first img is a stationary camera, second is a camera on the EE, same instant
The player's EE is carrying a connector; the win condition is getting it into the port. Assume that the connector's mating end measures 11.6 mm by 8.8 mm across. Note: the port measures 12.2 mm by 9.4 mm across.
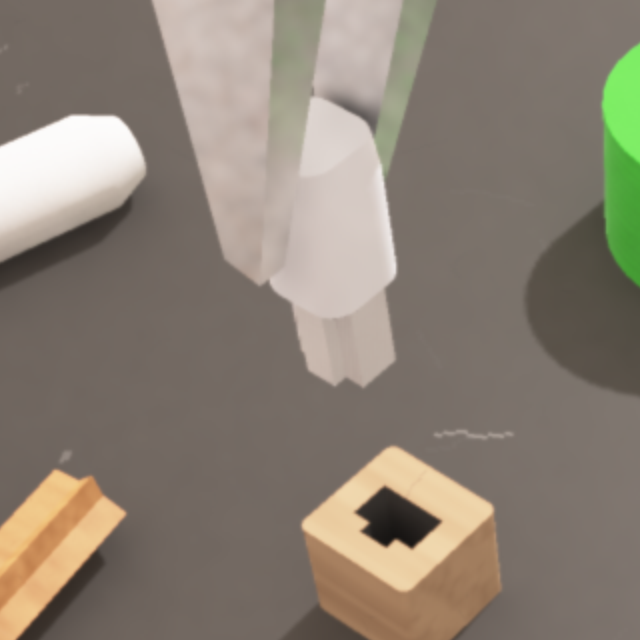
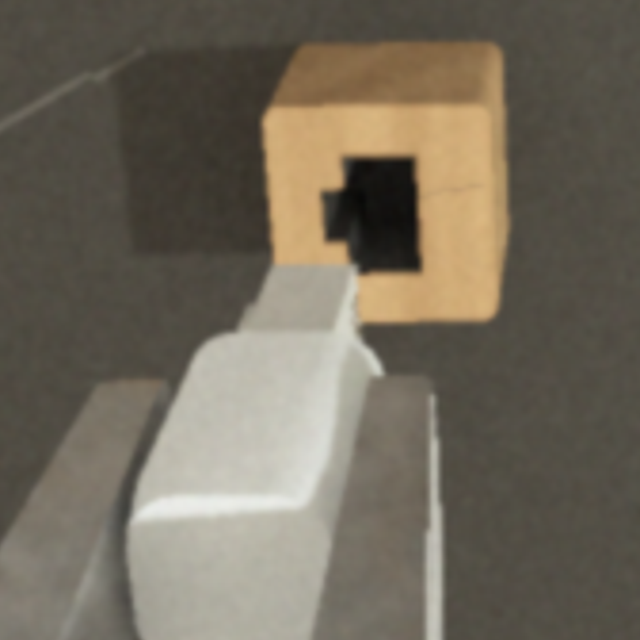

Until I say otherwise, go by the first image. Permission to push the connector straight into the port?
Not yet. Shift the connector 3 mm right and 2 mm to the near side. Then guide it straight in.
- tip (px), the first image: (348, 356)
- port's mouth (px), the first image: (398, 516)
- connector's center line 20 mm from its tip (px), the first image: (328, 249)
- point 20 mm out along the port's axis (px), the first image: (383, 429)
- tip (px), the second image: (319, 330)
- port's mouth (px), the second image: (382, 215)
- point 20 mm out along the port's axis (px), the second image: (357, 300)
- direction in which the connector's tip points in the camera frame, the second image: [0.04, -0.39, 0.92]
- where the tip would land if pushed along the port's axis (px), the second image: (367, 182)
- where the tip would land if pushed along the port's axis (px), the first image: (376, 511)

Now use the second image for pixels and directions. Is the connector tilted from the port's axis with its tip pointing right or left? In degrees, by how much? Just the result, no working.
0°

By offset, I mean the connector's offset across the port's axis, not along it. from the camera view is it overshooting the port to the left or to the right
to the left
